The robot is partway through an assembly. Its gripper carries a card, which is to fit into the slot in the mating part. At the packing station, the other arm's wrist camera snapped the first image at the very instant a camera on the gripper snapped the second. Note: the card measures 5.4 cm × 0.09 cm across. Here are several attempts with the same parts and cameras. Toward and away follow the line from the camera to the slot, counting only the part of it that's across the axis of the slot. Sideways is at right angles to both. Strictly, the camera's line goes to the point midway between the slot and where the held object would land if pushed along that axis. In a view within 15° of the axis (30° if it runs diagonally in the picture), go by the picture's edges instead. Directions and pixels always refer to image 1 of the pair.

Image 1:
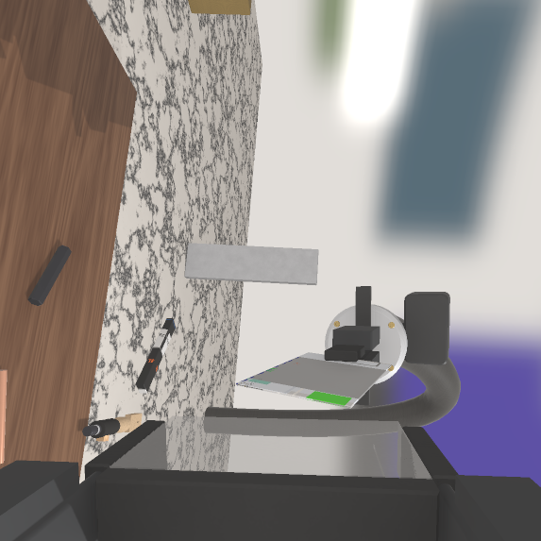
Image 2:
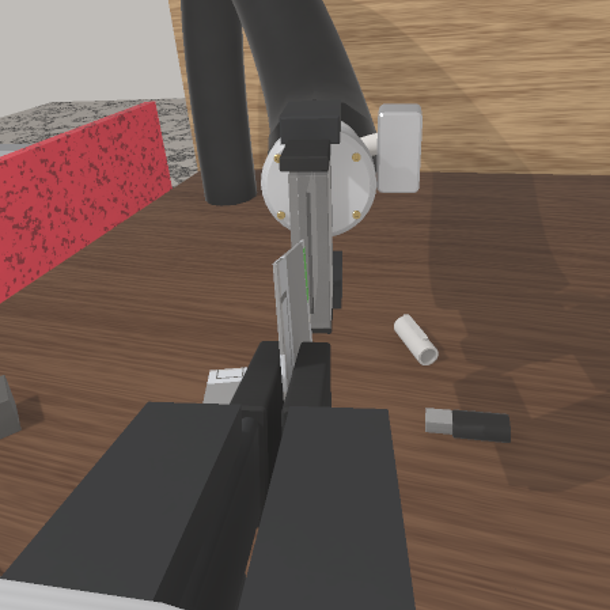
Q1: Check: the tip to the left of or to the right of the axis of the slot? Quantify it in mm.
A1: 2.7 mm left
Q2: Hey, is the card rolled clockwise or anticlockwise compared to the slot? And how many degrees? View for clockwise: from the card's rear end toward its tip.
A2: 4 degrees anticlockwise
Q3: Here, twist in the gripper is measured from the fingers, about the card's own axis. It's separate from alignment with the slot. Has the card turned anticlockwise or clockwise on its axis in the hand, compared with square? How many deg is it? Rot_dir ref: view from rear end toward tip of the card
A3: 4 degrees anticlockwise
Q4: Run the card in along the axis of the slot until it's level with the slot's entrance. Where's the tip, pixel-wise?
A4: [276, 434]

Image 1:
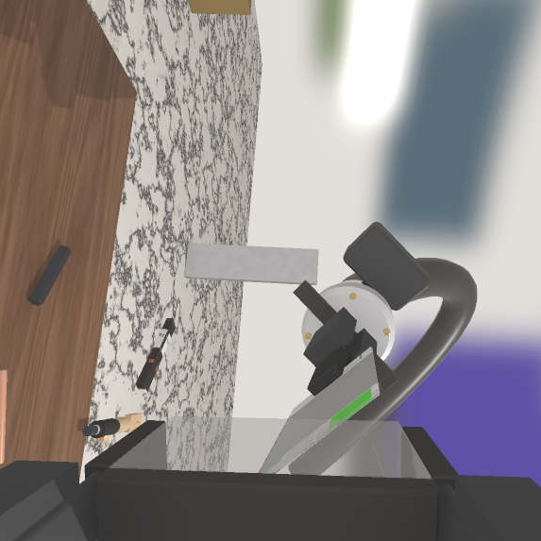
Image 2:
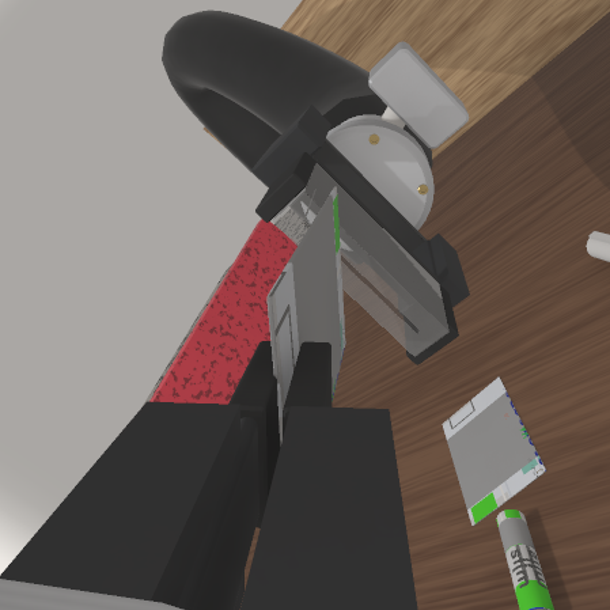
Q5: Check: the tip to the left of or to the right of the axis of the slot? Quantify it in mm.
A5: 8.5 mm right
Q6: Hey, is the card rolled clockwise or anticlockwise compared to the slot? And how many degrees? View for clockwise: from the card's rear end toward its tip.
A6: 41 degrees clockwise
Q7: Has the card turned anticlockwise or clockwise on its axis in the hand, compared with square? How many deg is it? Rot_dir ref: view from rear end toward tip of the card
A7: 3 degrees anticlockwise
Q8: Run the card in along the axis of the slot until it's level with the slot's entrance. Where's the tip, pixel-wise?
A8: [310, 449]

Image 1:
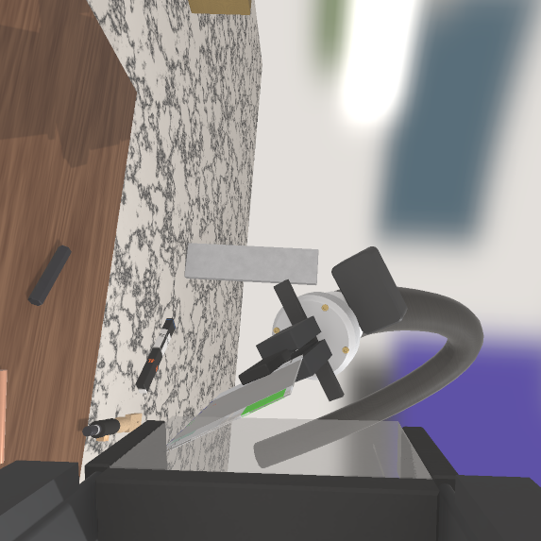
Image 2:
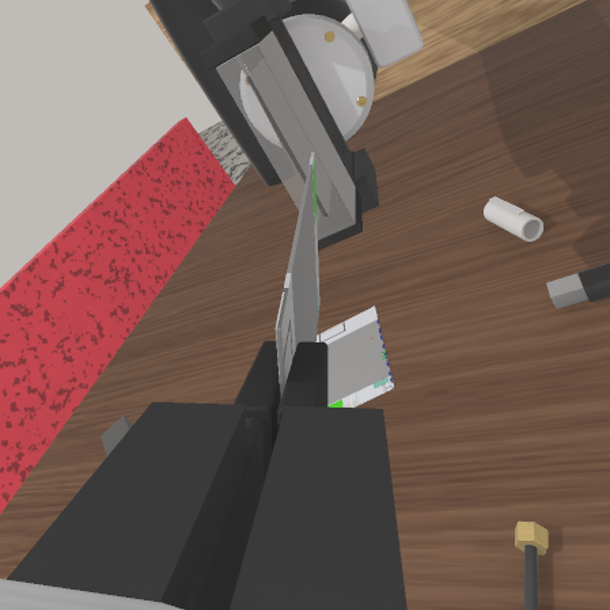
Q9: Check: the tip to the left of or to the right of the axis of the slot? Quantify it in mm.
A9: 20.4 mm left
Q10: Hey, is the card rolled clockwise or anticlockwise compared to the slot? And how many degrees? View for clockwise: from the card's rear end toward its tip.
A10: 26 degrees clockwise
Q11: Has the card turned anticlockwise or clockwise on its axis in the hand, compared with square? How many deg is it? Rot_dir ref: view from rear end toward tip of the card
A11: 0 degrees
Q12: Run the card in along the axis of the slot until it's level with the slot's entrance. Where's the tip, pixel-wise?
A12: [207, 444]

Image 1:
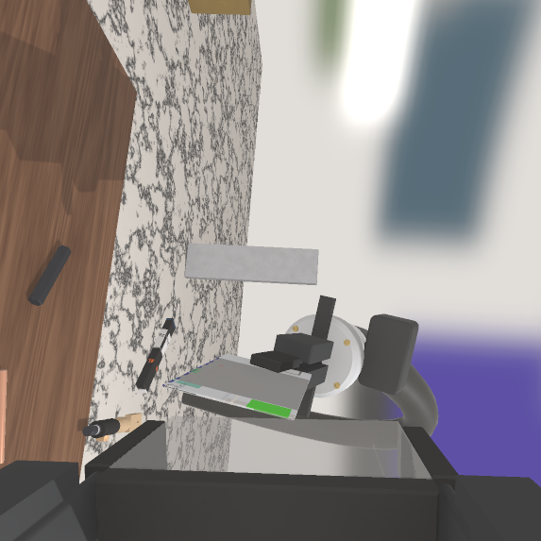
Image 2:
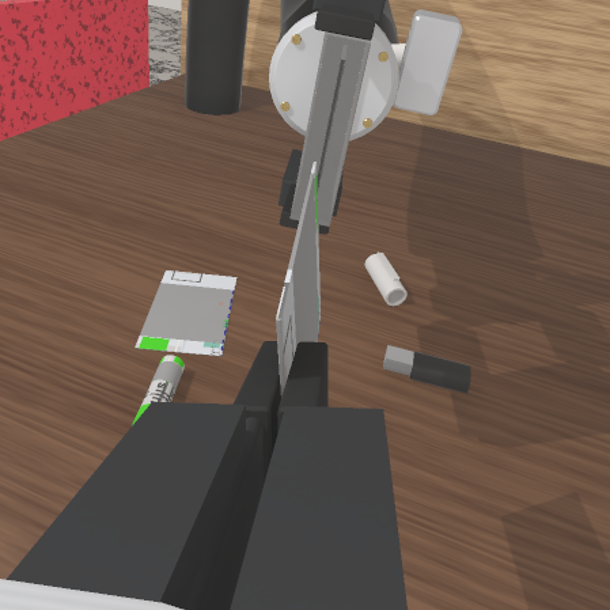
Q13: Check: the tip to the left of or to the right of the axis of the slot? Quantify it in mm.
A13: 23.5 mm left
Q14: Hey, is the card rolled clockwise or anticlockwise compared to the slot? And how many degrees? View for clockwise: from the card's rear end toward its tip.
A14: 13 degrees anticlockwise
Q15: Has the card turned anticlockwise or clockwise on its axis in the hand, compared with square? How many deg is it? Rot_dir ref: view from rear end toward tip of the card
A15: 0 degrees
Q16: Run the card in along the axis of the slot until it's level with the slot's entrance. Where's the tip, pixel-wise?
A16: [202, 430]
